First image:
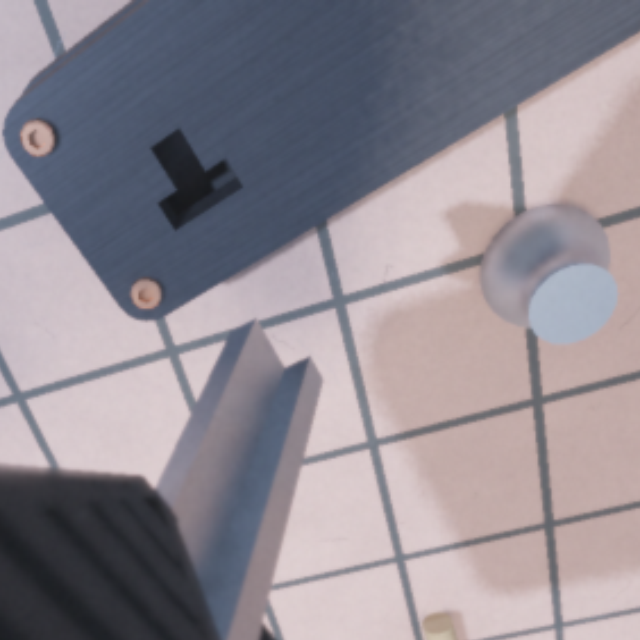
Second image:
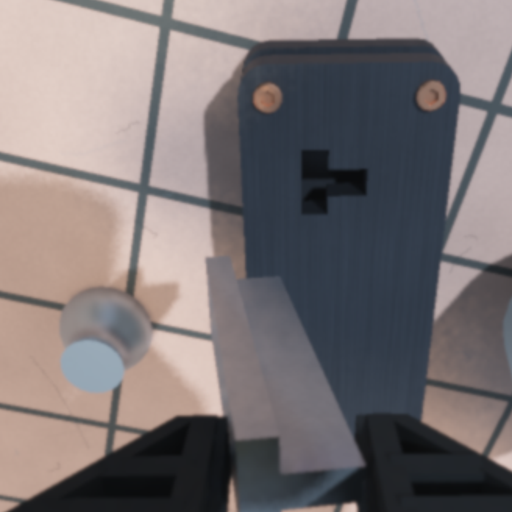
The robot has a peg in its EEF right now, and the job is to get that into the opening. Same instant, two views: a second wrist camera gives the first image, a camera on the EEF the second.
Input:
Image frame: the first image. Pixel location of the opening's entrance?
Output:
[187, 174]
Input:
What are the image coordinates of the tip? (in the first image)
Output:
[264, 361]
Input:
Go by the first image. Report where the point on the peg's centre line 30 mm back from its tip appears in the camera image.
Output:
[216, 487]
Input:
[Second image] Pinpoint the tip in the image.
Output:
[244, 290]
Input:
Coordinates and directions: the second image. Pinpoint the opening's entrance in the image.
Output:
[334, 182]
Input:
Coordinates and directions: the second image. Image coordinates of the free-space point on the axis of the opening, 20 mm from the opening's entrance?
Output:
[339, 224]
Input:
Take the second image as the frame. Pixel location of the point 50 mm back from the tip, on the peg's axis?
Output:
[291, 453]
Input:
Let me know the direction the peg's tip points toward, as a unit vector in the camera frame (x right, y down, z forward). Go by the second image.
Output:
[-0.14, -0.44, 0.89]
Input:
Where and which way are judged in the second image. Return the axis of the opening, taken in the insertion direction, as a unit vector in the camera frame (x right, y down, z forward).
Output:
[0.01, -0.59, 0.81]
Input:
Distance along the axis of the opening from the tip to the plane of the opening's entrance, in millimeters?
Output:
38.7 mm
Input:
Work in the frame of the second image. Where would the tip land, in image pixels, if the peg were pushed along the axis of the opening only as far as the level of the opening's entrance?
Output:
[253, 197]
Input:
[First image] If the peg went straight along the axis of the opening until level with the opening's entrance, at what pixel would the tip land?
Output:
[252, 249]
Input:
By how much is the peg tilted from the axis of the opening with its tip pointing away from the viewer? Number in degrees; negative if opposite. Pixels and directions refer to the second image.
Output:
10
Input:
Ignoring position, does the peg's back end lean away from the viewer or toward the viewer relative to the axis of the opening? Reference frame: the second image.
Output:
Toward
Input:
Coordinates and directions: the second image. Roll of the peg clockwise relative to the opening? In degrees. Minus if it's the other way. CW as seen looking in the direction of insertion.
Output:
0
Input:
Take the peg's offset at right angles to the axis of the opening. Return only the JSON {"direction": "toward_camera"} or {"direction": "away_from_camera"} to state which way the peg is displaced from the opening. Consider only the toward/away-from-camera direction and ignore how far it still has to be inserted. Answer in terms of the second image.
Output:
{"direction": "away_from_camera"}
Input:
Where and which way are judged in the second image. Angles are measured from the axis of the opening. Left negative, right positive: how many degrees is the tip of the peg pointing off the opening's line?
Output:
-8°
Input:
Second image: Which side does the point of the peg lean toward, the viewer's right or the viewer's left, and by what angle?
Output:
The viewer's left, 8°
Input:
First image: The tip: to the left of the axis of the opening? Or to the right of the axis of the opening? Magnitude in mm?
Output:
Right, 9.9 mm
